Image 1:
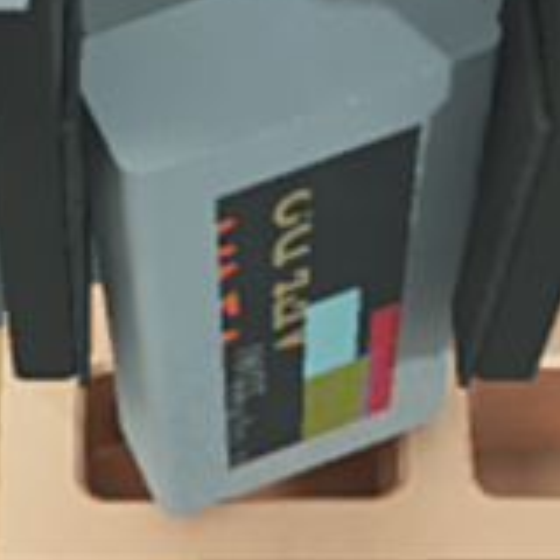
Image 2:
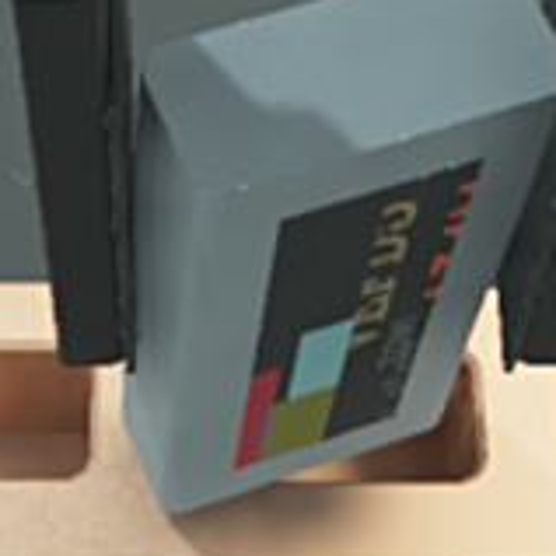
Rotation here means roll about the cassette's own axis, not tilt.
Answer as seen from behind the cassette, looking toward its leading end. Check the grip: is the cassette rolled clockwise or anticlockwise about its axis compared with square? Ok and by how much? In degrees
22° anticlockwise
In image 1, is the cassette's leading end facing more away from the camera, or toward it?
Away
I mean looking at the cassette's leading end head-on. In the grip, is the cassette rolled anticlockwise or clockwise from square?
Clockwise
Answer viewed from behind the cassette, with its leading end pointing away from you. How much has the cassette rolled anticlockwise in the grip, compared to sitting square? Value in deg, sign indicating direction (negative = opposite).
22
